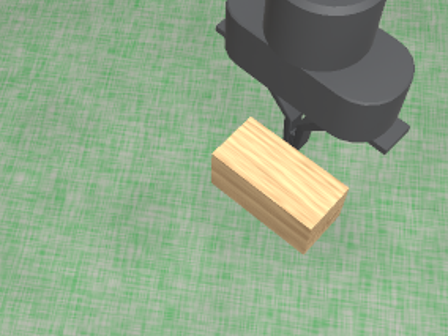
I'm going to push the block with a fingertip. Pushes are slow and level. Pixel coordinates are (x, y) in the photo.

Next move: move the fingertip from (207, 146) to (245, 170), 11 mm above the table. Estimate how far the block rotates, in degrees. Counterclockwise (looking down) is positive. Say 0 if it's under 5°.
0
